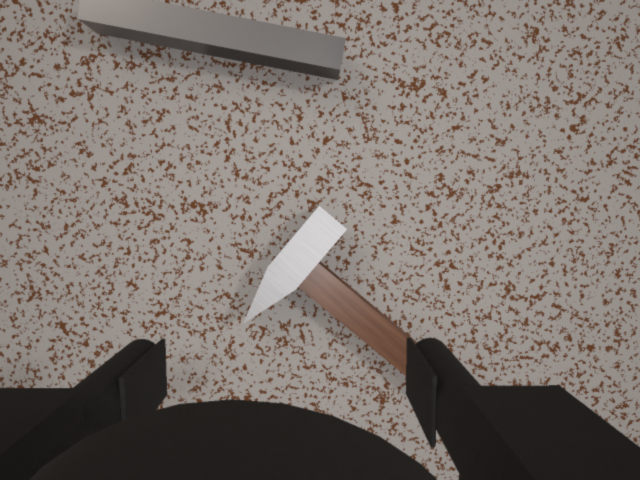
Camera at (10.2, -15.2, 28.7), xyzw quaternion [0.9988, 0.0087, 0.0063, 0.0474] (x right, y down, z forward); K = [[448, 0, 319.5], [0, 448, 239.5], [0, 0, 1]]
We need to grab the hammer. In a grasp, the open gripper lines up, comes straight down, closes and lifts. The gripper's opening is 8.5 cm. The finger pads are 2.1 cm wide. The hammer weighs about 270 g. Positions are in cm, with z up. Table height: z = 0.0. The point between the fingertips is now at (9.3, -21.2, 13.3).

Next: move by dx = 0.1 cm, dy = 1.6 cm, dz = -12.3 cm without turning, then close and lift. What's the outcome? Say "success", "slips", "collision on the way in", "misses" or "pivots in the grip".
success

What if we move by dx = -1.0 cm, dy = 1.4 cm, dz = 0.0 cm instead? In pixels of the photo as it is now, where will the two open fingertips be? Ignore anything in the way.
(136, 326) and (377, 325)

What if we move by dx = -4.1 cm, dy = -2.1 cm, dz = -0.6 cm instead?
(63, 413) and (292, 412)

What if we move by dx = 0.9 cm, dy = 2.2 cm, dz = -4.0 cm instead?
(215, 283) and (408, 283)

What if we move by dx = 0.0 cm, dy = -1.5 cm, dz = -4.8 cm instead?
(201, 359) and (384, 358)

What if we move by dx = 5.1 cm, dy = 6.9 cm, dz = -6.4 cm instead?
(314, 179) and (489, 179)

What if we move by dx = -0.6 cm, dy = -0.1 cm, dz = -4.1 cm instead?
(184, 333) and (375, 333)

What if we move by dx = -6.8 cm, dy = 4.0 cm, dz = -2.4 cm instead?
(12, 243) and (227, 243)

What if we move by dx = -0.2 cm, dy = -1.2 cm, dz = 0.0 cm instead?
(162, 398) and (400, 397)
